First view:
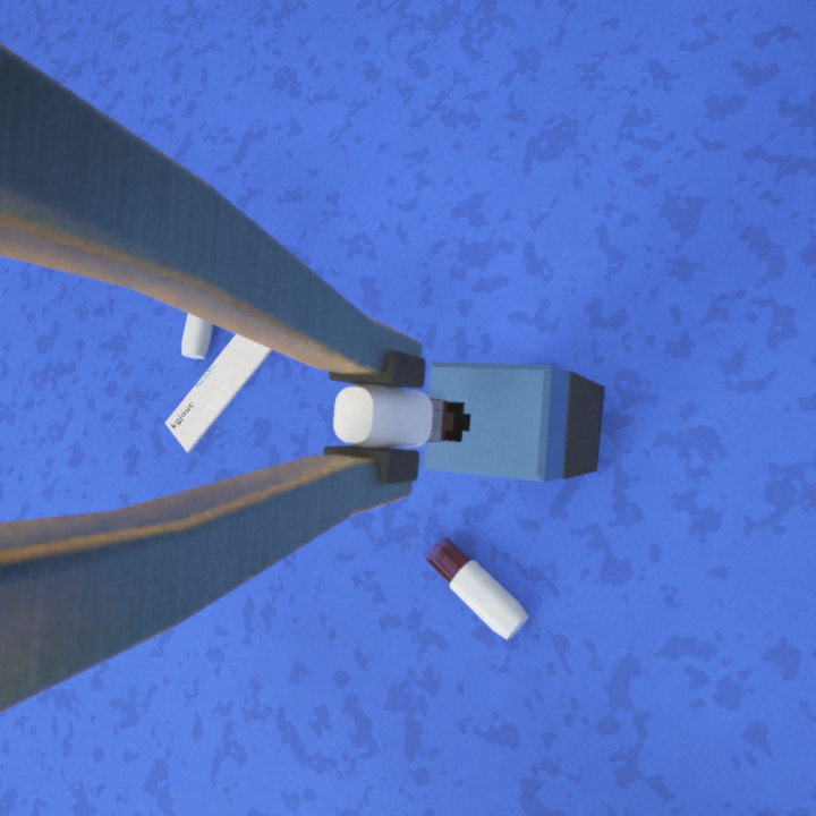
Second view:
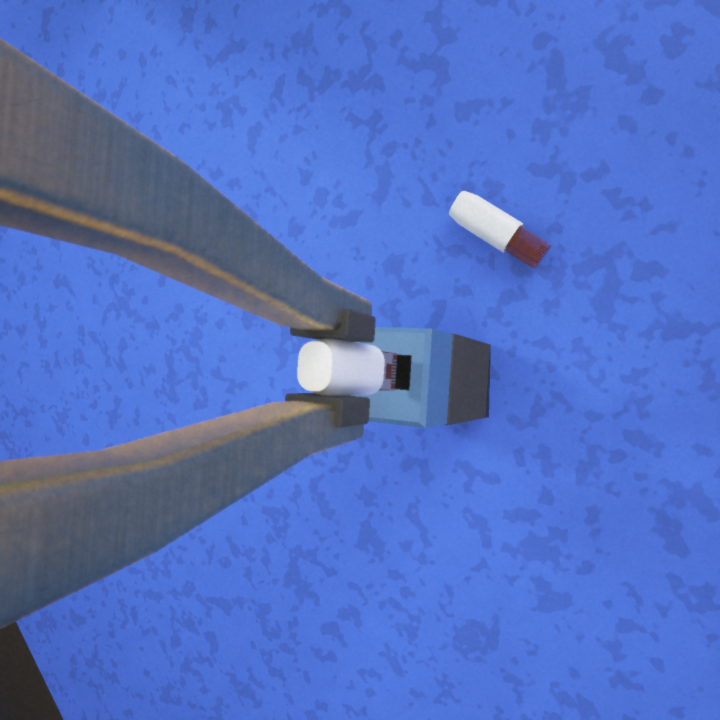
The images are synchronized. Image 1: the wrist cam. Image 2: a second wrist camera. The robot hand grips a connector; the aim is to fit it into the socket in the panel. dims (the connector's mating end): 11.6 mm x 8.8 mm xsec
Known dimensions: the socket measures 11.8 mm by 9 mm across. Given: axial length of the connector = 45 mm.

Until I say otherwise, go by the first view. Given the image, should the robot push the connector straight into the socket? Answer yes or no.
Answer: Yes. It's lined up and straight, so push it straight in.
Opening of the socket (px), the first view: (452, 421)
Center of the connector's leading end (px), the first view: (435, 420)
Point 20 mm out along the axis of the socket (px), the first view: (425, 419)
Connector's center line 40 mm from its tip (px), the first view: (365, 415)
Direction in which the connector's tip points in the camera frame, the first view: [0.43, 0.04, 0.90]
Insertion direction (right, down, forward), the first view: [0.43, 0.05, 0.90]
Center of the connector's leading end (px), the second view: (386, 371)
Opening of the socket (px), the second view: (401, 372)
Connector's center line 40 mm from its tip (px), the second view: (325, 366)
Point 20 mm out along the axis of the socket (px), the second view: (377, 370)
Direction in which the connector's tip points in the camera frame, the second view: [0.43, 0.04, 0.90]
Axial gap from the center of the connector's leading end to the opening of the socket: 12.7 mm
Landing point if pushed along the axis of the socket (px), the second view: (401, 372)
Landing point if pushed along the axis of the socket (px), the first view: (452, 421)
